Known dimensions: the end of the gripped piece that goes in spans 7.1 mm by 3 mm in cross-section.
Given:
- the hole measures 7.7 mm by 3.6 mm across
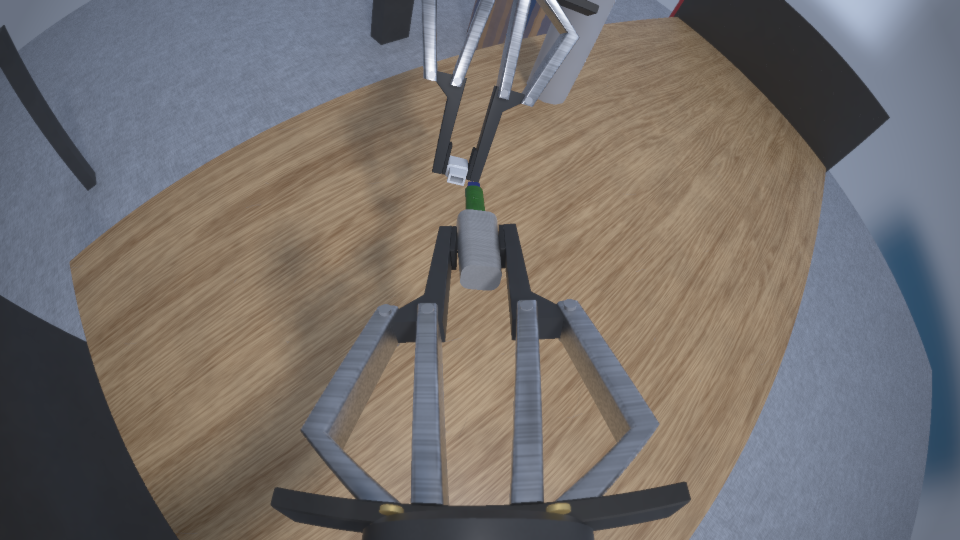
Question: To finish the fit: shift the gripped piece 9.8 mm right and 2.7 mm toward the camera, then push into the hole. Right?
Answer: No. That move goes the wrong way. Turn the gripped piece 7° clockwise, as seen from its rear end. Shift the gripped piece 9.8 mm left and 2.7 mm toward the camera. Then slide it straight in.
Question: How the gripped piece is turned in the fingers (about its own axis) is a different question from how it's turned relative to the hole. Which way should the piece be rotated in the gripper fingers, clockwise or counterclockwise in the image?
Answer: Counterclockwise
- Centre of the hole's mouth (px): (456, 179)
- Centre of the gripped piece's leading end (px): (473, 183)
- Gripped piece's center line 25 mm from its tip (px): (474, 203)
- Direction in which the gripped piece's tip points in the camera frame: [-0.05, -0.64, 0.77]
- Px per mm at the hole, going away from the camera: 1.5
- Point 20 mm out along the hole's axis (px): (456, 195)
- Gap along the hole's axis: 0.1 mm
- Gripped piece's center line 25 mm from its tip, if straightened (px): (474, 203)
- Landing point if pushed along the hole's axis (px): (473, 183)
